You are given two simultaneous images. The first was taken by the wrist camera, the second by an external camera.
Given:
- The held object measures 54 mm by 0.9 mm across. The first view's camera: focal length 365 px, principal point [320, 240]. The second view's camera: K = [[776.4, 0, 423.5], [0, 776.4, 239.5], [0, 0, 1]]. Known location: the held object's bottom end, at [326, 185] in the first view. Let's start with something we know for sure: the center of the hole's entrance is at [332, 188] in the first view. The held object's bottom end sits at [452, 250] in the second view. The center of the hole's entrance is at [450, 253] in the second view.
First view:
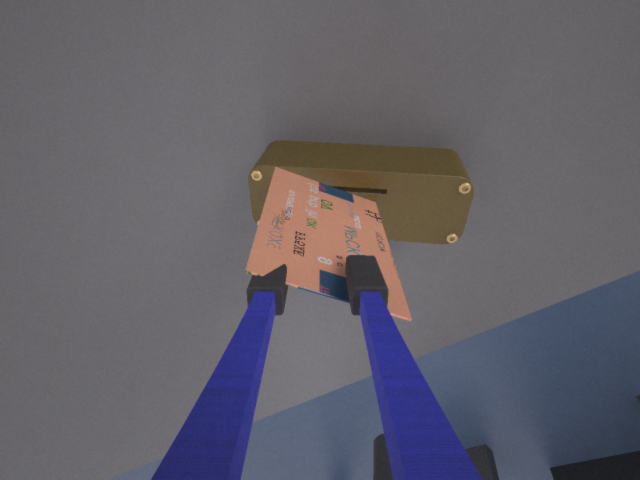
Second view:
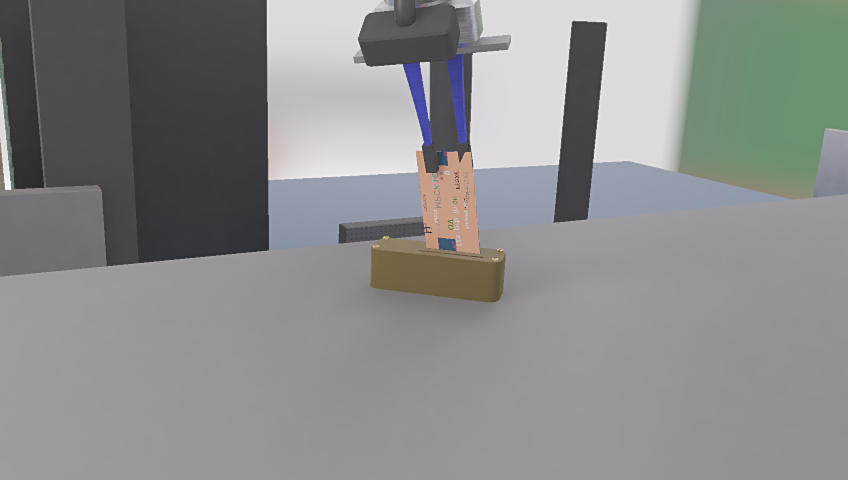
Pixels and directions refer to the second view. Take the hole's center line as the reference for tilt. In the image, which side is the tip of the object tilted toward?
Right
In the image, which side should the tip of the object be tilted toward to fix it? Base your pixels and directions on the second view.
Left
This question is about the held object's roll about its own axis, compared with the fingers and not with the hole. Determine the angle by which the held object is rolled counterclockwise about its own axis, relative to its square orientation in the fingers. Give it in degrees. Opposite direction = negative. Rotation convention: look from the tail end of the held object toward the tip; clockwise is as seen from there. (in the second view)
-20.5
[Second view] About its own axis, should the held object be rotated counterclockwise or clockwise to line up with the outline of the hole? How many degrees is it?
20.5° counterclockwise
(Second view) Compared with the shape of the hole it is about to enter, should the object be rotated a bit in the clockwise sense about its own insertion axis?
No
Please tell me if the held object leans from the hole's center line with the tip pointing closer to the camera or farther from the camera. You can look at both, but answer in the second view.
farther
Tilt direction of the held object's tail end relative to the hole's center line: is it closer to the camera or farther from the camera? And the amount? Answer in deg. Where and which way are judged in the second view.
3.0° closer
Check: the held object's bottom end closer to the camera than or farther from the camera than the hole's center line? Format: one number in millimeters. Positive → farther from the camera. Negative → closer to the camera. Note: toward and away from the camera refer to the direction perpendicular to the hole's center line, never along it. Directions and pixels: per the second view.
-4.2
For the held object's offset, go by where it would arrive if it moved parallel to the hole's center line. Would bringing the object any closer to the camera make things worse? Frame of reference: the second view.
Yes
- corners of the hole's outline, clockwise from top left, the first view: [279, 183], [386, 190], [386, 194], [279, 187]
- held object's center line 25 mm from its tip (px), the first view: [327, 207]
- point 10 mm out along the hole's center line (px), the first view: [330, 198]
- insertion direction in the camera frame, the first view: [0.13, -0.58, 0.80]
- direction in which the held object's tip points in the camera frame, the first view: [0.00, -0.52, 0.85]
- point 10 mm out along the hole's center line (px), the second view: [451, 242]
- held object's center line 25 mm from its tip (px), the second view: [450, 222]
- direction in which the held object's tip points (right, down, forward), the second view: [0.11, 0.95, 0.30]
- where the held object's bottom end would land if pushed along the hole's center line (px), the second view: [452, 255]
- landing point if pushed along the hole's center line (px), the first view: [327, 181]
